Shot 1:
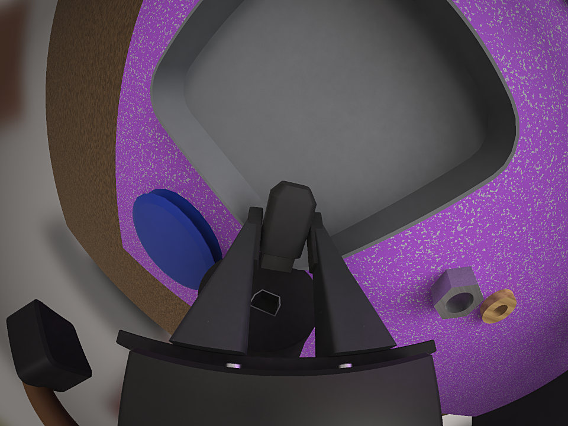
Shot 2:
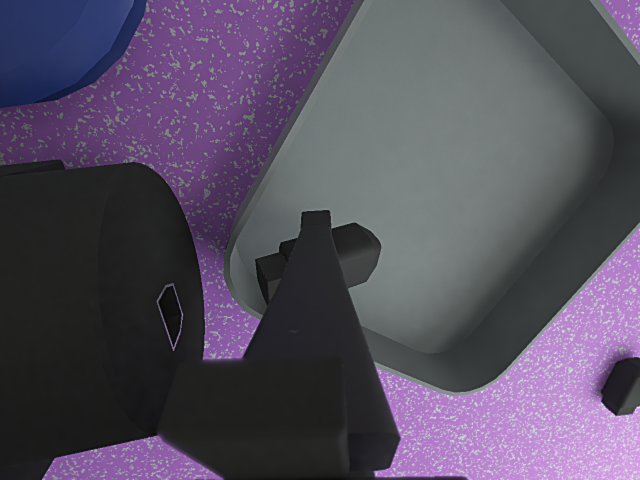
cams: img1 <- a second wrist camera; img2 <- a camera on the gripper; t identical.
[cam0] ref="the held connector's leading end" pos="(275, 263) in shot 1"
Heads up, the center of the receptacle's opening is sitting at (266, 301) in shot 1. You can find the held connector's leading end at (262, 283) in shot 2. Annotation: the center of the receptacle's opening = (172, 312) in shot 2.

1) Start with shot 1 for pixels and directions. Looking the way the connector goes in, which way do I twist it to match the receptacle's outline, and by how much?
Clockwise, 22°
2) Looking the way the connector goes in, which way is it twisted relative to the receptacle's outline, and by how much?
Counterclockwise, 22°
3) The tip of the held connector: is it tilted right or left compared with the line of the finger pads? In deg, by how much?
Left, 8°
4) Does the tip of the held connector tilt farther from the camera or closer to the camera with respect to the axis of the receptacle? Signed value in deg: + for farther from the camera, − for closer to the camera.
-15
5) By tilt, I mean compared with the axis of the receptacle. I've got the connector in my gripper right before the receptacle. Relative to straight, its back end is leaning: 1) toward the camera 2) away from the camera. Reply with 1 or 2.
2
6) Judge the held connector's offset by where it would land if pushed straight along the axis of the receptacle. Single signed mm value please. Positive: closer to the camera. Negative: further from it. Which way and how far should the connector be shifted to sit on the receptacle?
7.0
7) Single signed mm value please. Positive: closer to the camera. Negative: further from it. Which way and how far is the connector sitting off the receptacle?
-7.0
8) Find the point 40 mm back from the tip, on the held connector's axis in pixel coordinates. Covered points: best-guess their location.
(293, 196)
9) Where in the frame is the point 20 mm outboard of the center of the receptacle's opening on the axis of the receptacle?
(270, 282)
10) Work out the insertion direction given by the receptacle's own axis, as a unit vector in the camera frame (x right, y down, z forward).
[-0.17, 0.83, 0.53]
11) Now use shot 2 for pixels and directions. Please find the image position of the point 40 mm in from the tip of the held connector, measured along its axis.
(359, 252)
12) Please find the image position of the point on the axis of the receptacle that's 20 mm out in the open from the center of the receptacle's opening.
(235, 301)
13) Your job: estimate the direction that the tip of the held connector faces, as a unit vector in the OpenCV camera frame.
[-0.90, 0.25, -0.36]
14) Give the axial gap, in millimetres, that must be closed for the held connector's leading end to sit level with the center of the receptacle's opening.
28.8 mm
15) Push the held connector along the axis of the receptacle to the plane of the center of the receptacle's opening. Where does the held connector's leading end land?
(176, 297)
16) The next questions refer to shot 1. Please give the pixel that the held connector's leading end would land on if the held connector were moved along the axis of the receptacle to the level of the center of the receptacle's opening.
(268, 293)
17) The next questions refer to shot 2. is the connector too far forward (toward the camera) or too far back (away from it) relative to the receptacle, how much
too far back, 5.4 mm
